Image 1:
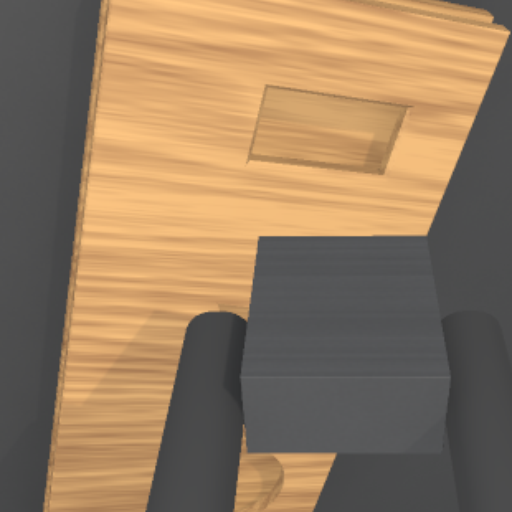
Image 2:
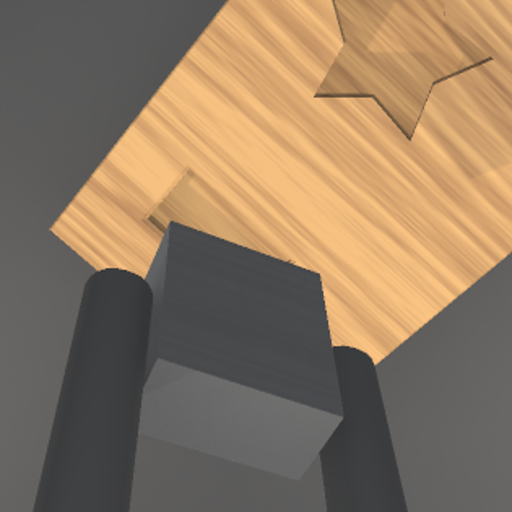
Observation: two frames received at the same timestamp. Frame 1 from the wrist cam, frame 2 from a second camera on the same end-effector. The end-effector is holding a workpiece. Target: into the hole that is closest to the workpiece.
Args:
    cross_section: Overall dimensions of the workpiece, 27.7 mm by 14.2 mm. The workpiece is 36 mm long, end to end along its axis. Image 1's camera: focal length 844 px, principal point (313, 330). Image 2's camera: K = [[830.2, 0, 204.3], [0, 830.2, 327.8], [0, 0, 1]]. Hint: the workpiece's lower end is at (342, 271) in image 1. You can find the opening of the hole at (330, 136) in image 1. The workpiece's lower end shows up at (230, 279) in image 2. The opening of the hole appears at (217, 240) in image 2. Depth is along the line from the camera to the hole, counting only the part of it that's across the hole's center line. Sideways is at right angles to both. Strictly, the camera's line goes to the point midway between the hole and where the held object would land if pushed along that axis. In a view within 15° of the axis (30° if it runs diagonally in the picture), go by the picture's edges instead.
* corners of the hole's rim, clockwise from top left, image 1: (268, 89), (409, 109), (385, 177), (250, 162)
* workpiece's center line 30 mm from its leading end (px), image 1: (344, 388)
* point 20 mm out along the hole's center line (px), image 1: (362, 191)
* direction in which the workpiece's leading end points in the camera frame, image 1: [0.02, -0.61, 0.79]
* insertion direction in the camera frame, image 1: [-0.26, -0.65, 0.72]
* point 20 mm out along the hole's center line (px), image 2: (193, 277)
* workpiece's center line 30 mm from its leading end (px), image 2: (232, 394)
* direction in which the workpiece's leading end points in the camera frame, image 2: [0.02, -0.61, 0.79]
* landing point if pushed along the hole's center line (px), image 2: (262, 221)
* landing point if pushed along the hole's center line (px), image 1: (297, 179)
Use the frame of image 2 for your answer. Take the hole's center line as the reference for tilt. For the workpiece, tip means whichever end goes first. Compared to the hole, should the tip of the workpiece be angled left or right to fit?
Right.
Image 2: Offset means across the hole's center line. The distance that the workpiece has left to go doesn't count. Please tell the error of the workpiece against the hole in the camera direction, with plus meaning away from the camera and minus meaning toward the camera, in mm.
-9 mm
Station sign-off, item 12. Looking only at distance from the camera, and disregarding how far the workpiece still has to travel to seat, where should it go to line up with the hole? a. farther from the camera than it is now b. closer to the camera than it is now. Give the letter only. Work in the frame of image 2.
a
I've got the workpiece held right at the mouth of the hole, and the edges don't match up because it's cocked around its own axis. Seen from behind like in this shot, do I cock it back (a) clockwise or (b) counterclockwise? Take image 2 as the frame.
a
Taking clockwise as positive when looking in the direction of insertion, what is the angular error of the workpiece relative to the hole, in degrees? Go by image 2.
-16.0°
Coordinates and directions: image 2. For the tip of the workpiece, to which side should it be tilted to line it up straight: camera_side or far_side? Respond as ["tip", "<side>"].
["tip", "far_side"]
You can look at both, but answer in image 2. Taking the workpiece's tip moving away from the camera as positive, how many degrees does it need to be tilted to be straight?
3.4°
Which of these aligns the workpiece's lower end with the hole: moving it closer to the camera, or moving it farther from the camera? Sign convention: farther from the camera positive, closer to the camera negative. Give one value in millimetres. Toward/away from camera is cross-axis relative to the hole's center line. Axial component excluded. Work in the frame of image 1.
-5
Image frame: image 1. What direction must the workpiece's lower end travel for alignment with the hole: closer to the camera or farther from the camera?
closer
